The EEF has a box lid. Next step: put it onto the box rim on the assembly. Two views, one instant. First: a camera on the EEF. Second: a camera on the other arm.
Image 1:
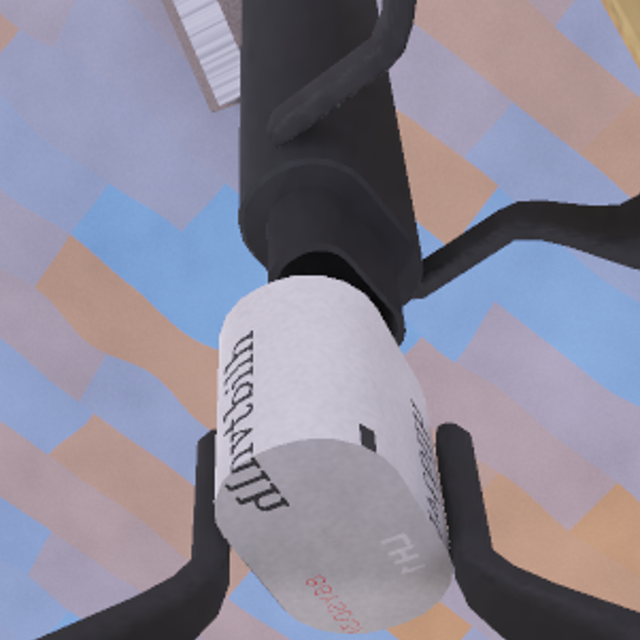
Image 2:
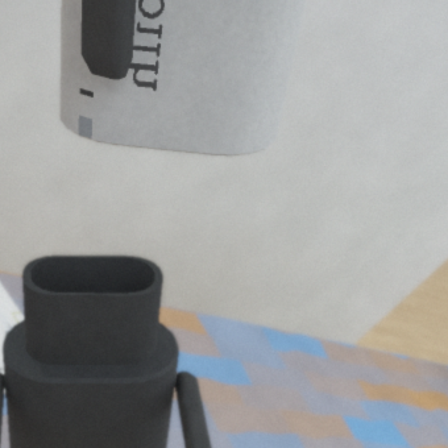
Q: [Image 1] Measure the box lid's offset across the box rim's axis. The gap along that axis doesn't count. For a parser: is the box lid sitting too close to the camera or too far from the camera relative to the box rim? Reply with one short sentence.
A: It is too close to the camera.
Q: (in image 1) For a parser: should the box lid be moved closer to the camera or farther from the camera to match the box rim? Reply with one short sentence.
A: It should be moved farther from the camera.
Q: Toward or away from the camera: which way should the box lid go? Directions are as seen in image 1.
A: Away from the camera
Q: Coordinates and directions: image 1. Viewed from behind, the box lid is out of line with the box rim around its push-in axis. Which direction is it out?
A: Clockwise
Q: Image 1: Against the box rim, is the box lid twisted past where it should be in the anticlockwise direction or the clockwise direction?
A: clockwise
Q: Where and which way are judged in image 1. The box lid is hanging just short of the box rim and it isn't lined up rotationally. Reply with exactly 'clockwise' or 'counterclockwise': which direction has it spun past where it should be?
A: clockwise
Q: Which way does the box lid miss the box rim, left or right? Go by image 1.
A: left
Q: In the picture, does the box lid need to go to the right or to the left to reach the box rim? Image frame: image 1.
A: It needs to go to the right.
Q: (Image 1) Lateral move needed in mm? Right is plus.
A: 2.2 mm
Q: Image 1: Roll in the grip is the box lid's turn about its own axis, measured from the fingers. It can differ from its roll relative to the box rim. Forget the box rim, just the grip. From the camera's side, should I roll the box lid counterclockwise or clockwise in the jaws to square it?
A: clockwise
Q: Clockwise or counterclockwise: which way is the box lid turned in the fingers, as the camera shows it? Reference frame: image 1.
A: counterclockwise
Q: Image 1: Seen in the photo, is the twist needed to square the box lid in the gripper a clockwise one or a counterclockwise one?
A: It's a clockwise twist.
